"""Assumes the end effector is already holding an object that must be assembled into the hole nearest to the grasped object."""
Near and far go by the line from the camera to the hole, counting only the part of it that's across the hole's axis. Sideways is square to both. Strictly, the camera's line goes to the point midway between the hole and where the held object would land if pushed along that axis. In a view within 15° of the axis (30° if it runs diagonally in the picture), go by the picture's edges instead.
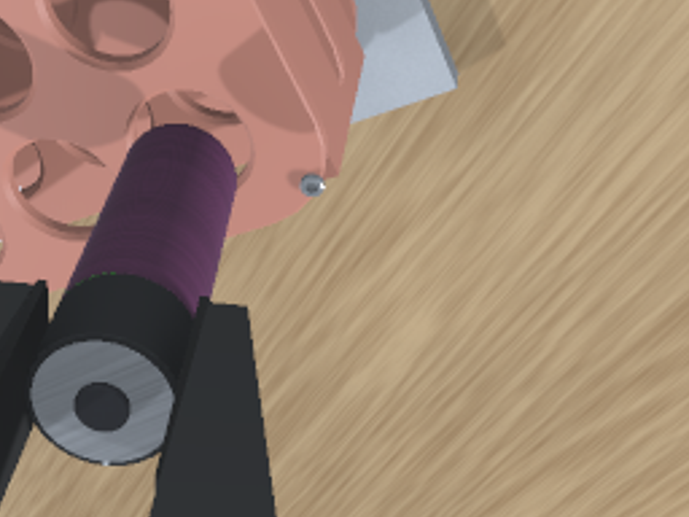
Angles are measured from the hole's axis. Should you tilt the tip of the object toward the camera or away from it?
toward
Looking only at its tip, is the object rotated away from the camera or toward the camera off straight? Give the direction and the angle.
Away from the camera, 13.8°
